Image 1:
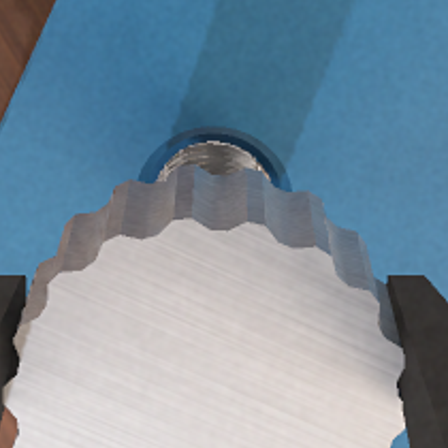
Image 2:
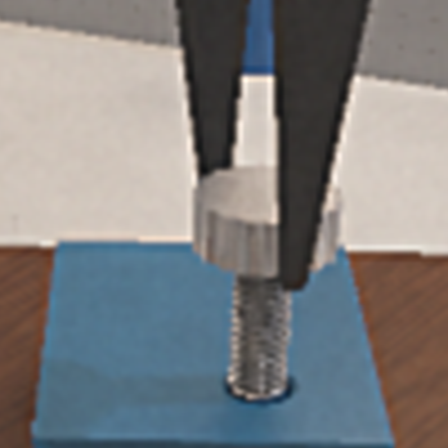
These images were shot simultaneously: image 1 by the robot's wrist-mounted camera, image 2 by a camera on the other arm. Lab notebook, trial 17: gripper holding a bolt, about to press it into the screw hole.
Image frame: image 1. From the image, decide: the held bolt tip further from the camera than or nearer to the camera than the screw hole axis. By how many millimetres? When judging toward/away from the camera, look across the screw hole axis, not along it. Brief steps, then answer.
Image 1: tip at [213, 195], screw hole at [213, 201]
Image 2: tip at [256, 385], screw hole at [259, 385]
Let g be the gap along the axis, d the offset away from image 1's camera, and s the offset to the right in image 1
s ≈ -0.1 mm
In image 1 it looks -0.6 mm out along the axis: 0.36 g + 0.93 d = -0.6
In image 2 it looks -0.1 mm out along the axis: 0.86 g + 0.24 d + 0.44 s = -0.1
Solving: g = 0.1 mm, d = -0.7 mm
Answer: nearer, 0.7 mm
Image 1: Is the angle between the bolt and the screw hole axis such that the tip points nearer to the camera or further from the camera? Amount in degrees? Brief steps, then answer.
If it were straight, the bolt would be seen about 21° from end-on
It's seen about 20° from end-on
Its back end leans 21 - 20 = 1° nearer to the camera, so its tip points further from the camera
Answer: further, 1 deg
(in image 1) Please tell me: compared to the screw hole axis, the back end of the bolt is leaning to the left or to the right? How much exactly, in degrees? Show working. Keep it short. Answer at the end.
Tip at [213, 195]
30 mm back along its center line: [209, 327]
If it were straight, that would be at [207, 329]
The difference has a component of 1.9 px to the right
At about 12.62 px/mm, that's 1.9 / 12.62 = 0.2 mm
Its back end leans asin(0.2 / 30) = 0° that way
Answer: 0 deg
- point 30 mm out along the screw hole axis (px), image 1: [208, 336]
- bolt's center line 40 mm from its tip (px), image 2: [267, 207]
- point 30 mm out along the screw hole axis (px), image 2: [268, 254]
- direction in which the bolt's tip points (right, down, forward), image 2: [-0.01, 0.86, 0.51]
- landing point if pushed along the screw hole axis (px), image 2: [256, 386]
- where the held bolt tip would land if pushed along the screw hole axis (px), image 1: [213, 194]
